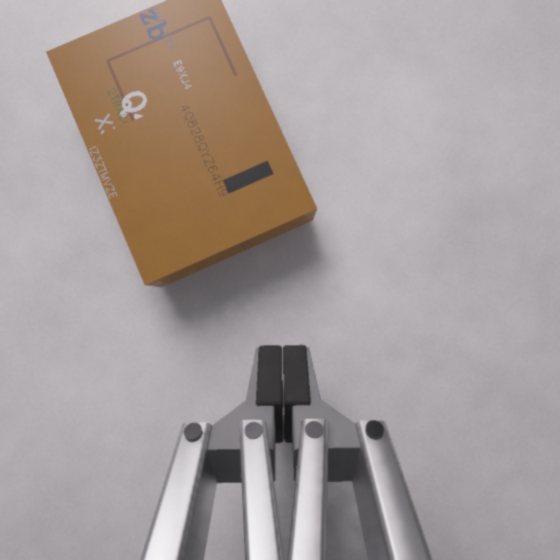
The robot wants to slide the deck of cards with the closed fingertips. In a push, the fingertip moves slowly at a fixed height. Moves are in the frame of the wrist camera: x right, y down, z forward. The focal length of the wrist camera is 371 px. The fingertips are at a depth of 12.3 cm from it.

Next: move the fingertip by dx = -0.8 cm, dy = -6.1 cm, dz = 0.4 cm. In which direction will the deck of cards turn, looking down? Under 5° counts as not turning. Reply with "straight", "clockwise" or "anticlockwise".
anticlockwise

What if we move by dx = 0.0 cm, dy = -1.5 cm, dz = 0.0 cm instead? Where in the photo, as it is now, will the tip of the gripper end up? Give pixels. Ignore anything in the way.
(282, 319)

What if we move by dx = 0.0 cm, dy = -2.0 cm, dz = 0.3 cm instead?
(283, 306)
